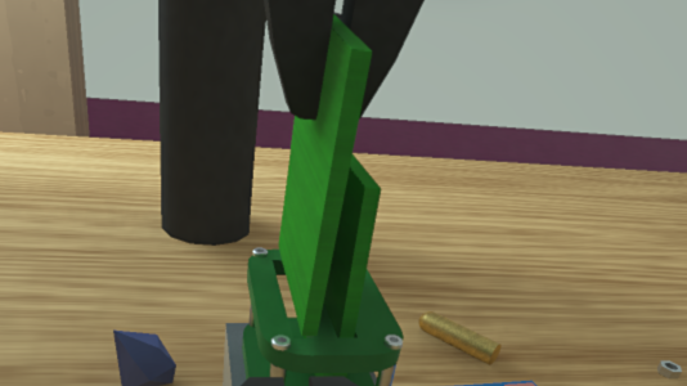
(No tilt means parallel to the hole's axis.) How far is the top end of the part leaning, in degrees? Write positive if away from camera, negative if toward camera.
-6°
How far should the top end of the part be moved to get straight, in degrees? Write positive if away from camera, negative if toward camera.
+6°
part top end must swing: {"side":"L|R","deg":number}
{"side":"L","deg":2}
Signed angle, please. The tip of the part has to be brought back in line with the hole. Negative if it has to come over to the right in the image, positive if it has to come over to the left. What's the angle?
-2°
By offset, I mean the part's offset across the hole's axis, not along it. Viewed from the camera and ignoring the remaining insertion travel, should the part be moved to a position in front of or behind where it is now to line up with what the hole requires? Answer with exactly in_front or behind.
behind
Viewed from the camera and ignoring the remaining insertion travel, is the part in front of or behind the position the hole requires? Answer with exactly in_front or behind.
in_front
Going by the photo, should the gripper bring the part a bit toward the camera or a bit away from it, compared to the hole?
A bit away from the camera, 5.3 mm.
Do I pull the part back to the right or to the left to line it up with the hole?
left
